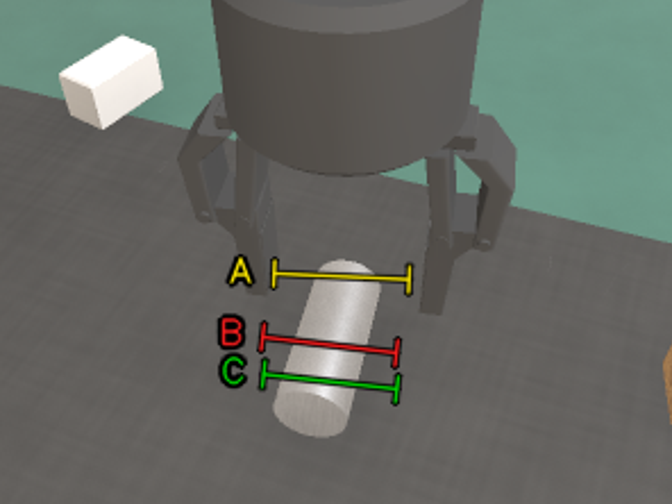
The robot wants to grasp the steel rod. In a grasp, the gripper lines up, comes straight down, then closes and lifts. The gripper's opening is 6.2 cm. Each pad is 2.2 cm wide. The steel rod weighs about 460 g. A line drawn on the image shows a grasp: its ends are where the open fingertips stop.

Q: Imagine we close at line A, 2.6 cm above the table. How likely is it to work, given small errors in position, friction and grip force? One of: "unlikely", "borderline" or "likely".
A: unlikely
